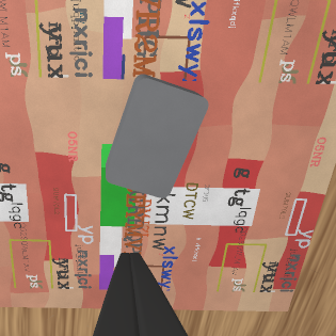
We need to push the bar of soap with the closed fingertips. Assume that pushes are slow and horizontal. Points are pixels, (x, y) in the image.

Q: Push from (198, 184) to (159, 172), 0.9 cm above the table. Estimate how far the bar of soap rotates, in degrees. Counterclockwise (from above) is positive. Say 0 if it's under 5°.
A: -17
